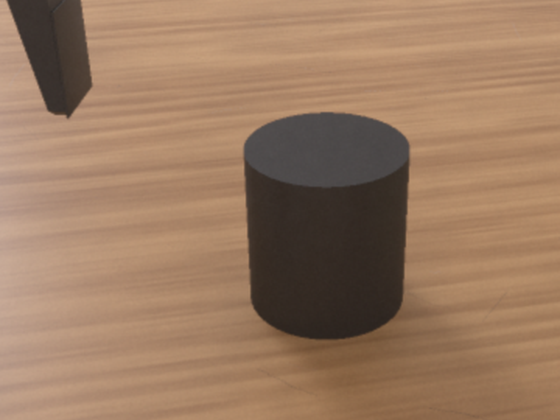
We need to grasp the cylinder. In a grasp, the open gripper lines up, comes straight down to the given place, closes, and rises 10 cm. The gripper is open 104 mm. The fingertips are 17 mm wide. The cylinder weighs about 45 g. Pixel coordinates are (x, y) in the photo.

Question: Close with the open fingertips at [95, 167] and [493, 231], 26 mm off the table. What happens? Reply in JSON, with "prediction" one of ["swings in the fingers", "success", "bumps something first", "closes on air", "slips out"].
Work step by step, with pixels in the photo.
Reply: Way in: clear.
The fingers overlap it by 15 mm from their tips.
Width at the pads: 38 mm
Once gripped, the pads press on it head-on.
Weight: about 45 g
Center of mass: [326, 223], 0 mm horizontally from the middle of where it's gripped
The pads can hold that.
Answer: {"prediction": "success"}
